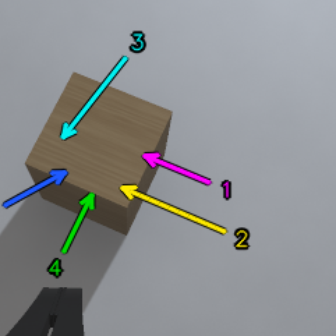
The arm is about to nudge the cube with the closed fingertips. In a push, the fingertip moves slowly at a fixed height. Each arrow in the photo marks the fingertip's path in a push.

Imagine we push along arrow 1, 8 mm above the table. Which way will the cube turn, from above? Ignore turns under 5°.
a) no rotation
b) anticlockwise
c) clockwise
b
